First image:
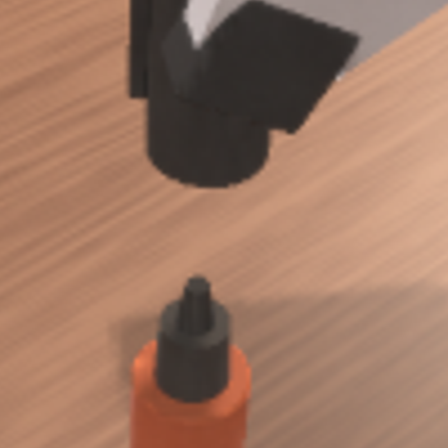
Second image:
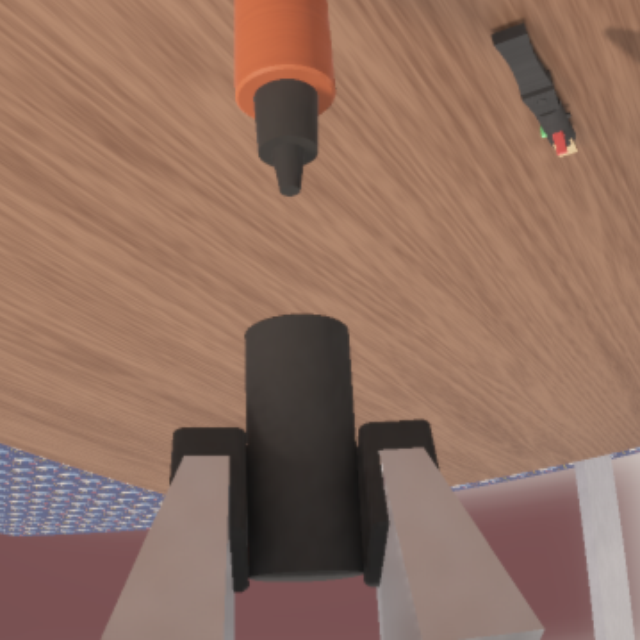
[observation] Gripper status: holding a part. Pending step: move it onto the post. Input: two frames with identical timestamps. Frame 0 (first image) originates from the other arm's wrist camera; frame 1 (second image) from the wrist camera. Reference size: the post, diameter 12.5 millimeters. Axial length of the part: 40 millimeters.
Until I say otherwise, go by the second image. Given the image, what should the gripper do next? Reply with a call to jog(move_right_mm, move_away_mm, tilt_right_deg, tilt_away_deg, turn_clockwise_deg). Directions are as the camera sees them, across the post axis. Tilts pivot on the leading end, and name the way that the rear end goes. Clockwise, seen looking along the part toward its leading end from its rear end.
jog(0.0, 0.0, 0, 0, 0)
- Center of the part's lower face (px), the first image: (207, 148)
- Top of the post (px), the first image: (198, 284)
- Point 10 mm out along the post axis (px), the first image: (201, 236)
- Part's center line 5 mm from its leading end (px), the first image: (209, 120)
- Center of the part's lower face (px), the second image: (296, 332)
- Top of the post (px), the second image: (290, 191)
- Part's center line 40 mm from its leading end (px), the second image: (306, 574)
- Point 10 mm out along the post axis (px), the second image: (292, 241)
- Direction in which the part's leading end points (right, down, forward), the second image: [-0.02, -0.81, 0.58]
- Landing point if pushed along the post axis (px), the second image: (290, 191)
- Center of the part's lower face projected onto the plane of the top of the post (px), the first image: (198, 284)
